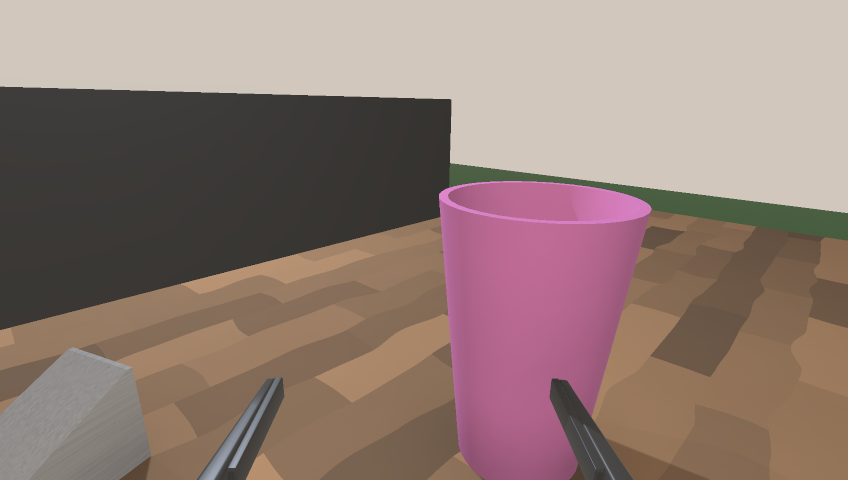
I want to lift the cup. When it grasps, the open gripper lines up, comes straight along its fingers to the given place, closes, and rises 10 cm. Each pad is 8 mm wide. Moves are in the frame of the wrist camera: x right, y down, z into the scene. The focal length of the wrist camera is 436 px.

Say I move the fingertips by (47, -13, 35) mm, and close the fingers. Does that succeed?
Yes

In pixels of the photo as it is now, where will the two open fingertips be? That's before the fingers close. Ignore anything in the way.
(429, 325) and (642, 326)
